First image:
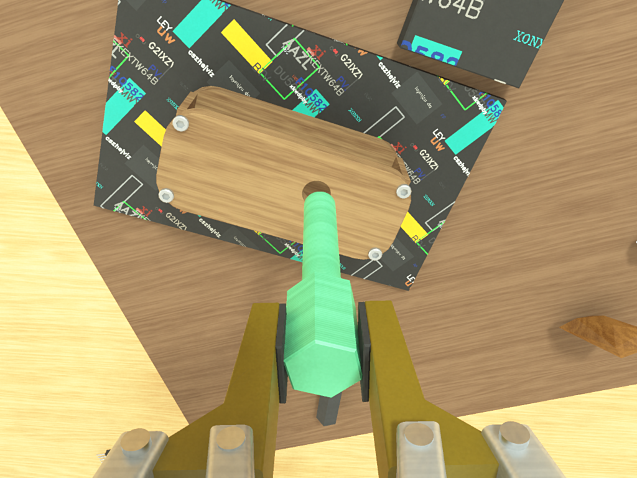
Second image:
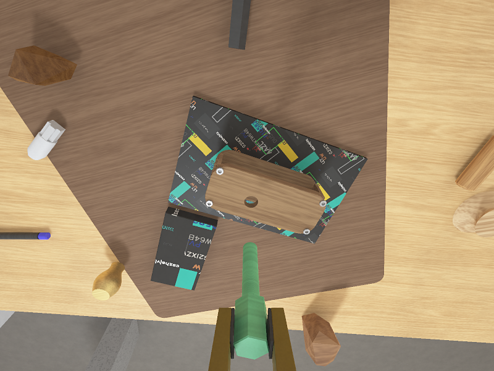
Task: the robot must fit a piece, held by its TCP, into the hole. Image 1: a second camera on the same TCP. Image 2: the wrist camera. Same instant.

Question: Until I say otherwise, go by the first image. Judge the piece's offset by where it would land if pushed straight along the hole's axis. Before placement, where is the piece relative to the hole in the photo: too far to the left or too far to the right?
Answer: It's too far to the right.
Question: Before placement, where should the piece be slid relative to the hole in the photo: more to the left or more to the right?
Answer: It should be slid more to the left.
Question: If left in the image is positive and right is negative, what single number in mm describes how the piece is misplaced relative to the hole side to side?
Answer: -1 mm
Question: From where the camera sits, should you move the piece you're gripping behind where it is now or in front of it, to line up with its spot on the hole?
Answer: Behind
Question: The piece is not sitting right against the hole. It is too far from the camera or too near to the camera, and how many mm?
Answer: Too near to the camera, by 15 mm.
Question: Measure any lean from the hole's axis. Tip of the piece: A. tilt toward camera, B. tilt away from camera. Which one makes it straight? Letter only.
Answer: B
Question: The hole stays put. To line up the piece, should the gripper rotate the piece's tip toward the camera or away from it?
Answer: Rotate the tip 3° away from the camera.
